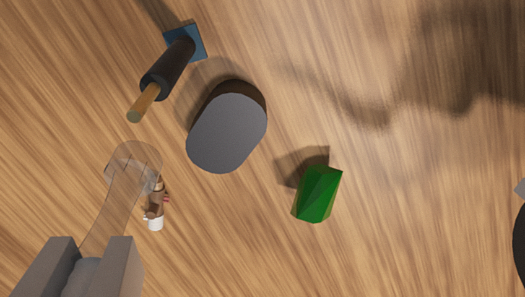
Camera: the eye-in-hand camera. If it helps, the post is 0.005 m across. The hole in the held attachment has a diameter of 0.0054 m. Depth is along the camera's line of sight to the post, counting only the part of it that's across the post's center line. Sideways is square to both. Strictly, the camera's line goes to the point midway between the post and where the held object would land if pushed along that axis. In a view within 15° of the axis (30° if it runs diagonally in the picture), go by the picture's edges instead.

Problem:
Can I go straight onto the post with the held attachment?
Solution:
Not yet. Swing the held attachment's back end 4.0 degrees left and 5.0 degrees closer to the camera, pivoting on its leading end. Shift the held attachment 8.3 mm left and 4.8 mm closer to the camera. Then push it straight on.

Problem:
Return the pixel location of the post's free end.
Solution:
(133, 117)

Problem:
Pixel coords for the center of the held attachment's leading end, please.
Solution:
(138, 159)

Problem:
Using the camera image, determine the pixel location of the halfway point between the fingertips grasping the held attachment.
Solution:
(100, 255)

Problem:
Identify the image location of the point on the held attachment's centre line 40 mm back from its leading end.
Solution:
(90, 271)

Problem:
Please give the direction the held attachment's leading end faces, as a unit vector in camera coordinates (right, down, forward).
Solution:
[-0.01, -0.61, 0.79]

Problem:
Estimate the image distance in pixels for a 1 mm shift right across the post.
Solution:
3.2

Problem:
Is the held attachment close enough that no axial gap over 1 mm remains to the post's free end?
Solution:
No

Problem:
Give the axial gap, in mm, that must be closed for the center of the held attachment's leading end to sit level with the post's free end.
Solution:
12.4 mm

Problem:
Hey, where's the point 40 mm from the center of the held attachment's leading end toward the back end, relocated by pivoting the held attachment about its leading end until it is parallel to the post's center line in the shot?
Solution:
(83, 257)

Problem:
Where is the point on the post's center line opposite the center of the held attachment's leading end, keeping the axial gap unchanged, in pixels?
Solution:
(120, 134)
